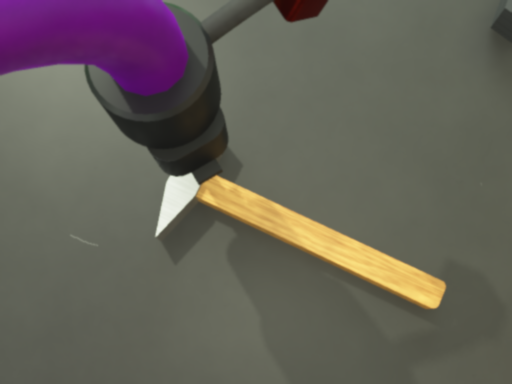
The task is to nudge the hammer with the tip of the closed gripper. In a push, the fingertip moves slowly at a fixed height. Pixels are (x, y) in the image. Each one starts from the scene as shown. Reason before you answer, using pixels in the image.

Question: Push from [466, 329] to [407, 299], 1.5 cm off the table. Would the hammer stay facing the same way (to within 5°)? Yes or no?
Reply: Center of mass: [206, 183]
Looking along the push, its line passes 1.0 cm left of the center of mass.
The fingertip meets that side 43° from head-on, so it slides along it, and the force ends up near the center of mass.
Answer: Yes

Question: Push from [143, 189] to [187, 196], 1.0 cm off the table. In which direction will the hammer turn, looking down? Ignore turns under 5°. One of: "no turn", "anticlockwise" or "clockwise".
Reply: Center of mass: [206, 183]
Looking along the push, its line passes 1.4 cm right of the center of mass.
Pushing on the right turns it counterclockwise.
Answer: anticlockwise

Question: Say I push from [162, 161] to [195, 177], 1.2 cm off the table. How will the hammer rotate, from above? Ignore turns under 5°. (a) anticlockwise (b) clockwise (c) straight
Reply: Center of mass: [206, 183]
Looking along the push, its line passes 0.1 cm left of the center of mass.
That leaves almost no lever to turn it.
Answer: c

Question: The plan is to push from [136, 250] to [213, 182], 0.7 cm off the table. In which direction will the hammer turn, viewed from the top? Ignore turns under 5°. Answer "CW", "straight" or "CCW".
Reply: Center of mass: [206, 183]
Looking along the push, its line passes 0.2 cm right of the center of mass.
The fingertip meets that side 52° from head-on, so it slides along it, and the force ends up right of the center of mass.
That turns it counterclockwise.
Answer: CCW

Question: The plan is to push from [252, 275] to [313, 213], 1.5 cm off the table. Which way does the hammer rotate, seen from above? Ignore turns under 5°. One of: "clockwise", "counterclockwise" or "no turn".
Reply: Center of mass: [206, 183]
Looking along the push, its line passes 8.8 cm right of the center of mass.
Pushing on the right turns it counterclockwise.
Answer: counterclockwise

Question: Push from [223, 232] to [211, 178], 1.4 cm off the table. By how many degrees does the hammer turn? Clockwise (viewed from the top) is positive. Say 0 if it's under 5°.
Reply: Center of mass: [206, 183]
Looking along the push, its line passes 0.6 cm right of the center of mass.
Pushing on the right turns it counterclockwise.
Answer: -20
